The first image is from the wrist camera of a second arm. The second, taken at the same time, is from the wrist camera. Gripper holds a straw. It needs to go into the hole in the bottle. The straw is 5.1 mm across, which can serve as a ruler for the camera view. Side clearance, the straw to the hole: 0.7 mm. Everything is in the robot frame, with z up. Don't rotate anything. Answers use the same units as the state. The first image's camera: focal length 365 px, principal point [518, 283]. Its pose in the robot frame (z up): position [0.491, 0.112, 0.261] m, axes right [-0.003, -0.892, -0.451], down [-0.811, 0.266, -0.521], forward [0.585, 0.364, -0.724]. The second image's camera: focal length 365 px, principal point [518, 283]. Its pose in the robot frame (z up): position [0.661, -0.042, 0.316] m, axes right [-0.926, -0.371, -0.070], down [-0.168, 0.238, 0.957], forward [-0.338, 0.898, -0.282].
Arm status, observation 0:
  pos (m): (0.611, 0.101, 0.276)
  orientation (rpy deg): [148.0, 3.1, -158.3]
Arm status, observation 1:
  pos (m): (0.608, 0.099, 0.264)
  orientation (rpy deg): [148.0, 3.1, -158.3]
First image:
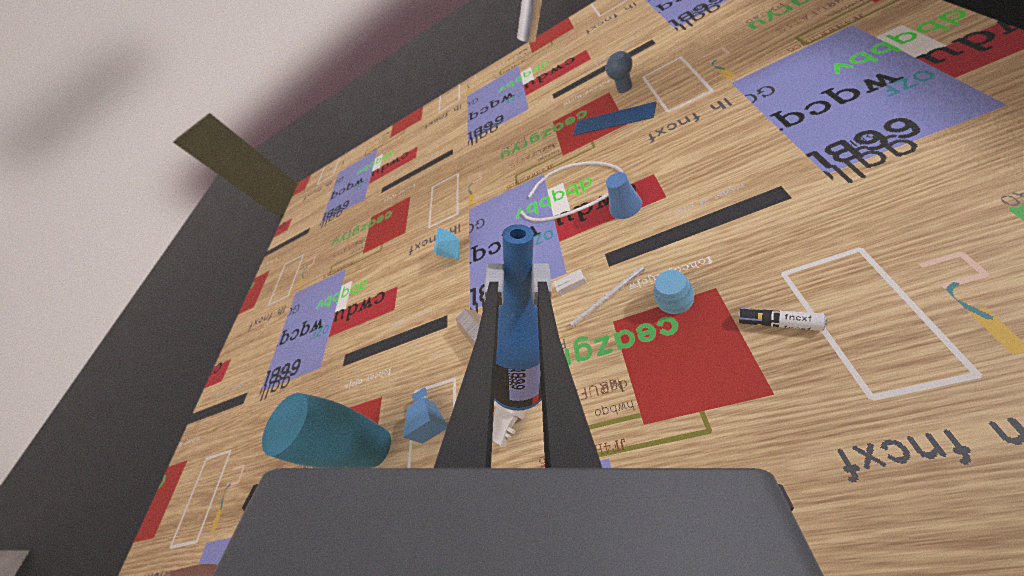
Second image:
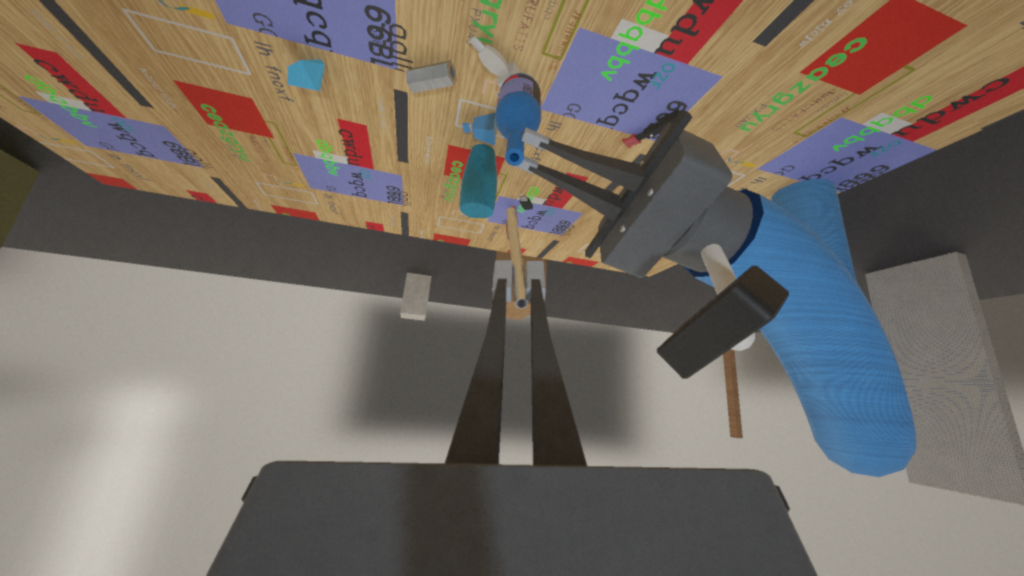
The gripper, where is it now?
(0.608, 0.099, 0.264)

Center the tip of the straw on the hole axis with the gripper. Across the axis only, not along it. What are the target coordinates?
(0.608, 0.101, 0.265)

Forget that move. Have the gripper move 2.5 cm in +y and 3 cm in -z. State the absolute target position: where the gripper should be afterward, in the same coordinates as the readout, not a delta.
(0.608, 0.124, 0.234)

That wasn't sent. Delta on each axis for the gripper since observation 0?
(-0.003, -0.002, -0.012)

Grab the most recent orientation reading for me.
[148.0, 3.1, -158.3]
